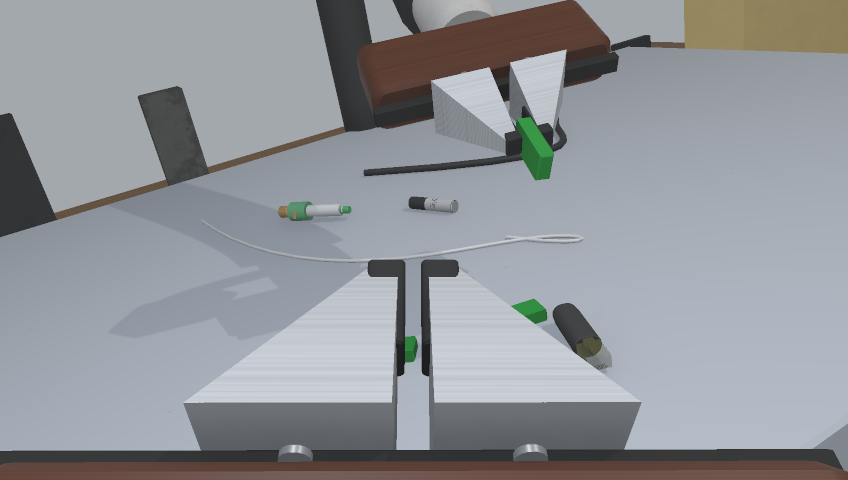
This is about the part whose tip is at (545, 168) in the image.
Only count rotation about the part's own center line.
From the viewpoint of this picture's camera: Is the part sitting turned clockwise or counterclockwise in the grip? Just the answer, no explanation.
Clockwise

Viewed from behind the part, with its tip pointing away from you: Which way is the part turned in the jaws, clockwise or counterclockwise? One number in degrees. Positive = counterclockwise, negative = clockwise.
7

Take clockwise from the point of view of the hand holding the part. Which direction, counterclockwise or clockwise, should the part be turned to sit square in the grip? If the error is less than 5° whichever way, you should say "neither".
Clockwise
